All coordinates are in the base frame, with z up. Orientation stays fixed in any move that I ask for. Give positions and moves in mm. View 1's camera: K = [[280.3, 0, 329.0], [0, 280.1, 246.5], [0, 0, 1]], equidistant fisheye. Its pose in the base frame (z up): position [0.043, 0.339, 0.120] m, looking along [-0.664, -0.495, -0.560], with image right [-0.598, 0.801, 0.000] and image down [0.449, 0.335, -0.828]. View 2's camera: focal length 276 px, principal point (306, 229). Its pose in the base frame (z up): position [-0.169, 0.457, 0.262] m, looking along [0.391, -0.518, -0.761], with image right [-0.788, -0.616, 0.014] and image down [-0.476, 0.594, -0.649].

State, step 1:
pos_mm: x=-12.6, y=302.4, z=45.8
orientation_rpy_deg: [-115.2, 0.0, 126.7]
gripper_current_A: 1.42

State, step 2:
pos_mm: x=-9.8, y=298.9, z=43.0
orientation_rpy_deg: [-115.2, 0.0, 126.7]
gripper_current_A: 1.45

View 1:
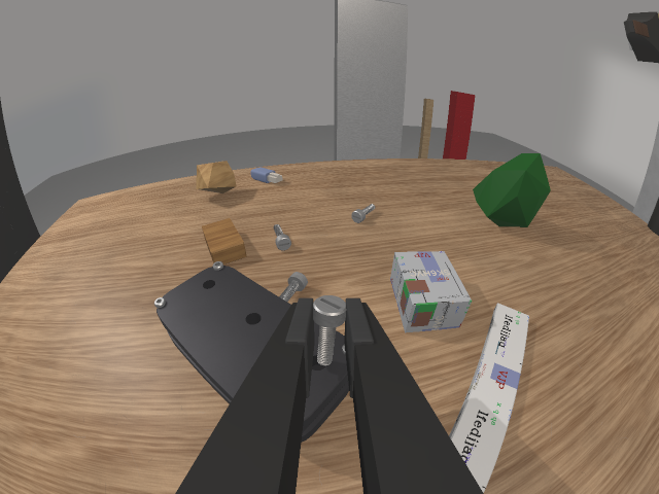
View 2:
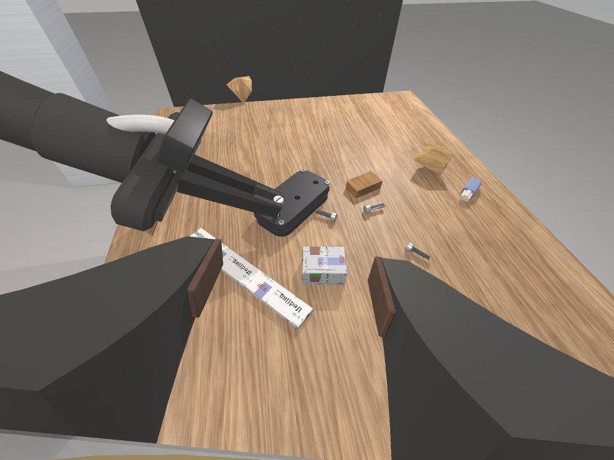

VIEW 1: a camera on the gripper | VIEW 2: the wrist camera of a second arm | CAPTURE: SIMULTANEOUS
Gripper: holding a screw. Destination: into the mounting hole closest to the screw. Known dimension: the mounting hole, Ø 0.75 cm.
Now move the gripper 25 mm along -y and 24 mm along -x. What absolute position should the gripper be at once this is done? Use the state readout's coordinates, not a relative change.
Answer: x=-33.8, y=273.9, z=43.0
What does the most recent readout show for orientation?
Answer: [-115.2, 0.0, 126.7]
